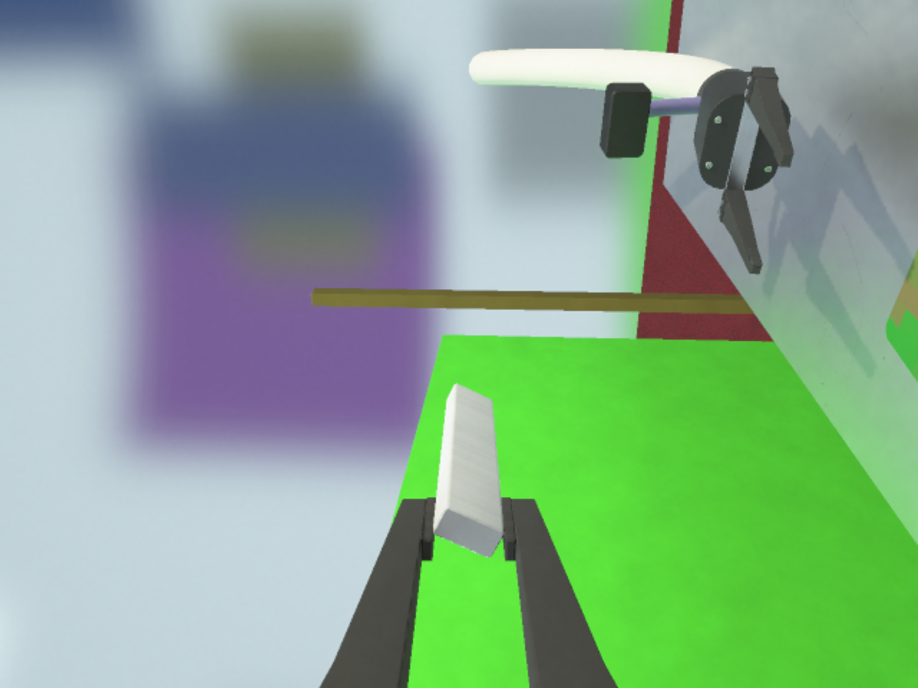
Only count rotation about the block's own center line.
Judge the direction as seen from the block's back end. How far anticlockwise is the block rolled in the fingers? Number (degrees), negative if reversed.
-26
